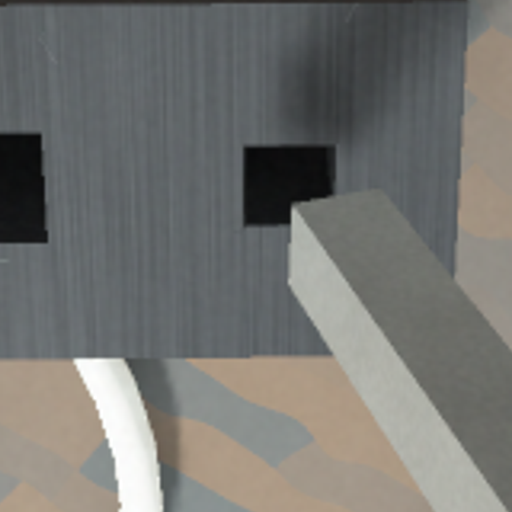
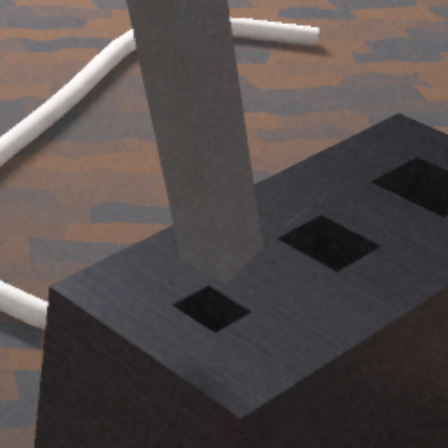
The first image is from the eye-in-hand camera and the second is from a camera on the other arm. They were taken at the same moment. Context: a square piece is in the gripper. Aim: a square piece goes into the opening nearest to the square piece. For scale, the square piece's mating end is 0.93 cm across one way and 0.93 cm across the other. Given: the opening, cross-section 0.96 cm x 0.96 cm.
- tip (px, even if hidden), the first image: (332,233)
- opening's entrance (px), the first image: (290,186)
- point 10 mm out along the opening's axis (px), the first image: (293,235)
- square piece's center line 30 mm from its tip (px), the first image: (475,431)
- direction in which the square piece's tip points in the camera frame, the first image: [-0.35, -0.40, 0.85]
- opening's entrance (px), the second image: (212,307)
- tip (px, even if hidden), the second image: (222,256)
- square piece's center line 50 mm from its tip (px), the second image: (177,6)
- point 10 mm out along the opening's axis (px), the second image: (221,260)
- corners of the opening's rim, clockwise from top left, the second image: (172,304), (208,284), (252,311), (215,332)
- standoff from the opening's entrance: 14 mm
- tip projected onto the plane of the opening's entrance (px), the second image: (209,322)
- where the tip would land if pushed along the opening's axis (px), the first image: (324,165)

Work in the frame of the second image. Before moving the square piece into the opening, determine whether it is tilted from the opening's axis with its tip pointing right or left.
right

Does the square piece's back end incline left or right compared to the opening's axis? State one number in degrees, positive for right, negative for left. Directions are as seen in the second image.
-14

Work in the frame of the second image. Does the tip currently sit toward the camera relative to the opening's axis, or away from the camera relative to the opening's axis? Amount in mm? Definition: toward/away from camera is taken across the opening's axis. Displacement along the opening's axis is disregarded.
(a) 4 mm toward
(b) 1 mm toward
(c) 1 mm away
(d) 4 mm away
a

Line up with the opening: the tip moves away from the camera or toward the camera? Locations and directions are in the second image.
away

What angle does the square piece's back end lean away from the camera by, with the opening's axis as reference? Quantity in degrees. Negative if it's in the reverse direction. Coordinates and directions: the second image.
-15

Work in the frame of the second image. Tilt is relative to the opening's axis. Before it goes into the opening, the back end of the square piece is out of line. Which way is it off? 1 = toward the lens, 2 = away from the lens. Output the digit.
1

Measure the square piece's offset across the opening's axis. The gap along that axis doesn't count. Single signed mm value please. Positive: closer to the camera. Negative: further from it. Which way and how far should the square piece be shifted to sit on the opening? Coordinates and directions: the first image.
-2

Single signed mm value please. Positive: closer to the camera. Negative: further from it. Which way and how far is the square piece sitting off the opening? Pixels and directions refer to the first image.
2
